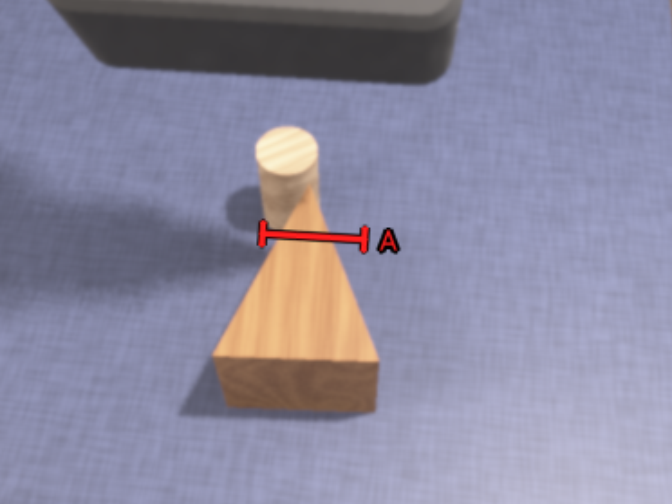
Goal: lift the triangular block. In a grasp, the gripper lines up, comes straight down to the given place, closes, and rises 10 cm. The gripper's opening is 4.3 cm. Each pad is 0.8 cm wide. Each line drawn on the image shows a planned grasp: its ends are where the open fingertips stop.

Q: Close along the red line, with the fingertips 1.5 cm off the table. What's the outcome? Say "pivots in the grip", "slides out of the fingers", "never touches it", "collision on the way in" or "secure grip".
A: secure grip
